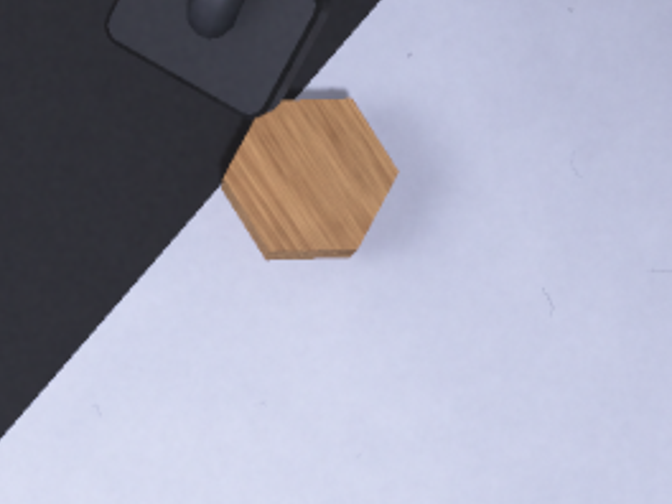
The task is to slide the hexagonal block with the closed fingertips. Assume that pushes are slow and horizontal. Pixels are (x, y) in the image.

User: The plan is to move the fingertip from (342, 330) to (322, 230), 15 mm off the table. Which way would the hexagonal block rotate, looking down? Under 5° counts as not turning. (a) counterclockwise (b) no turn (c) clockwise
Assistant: b
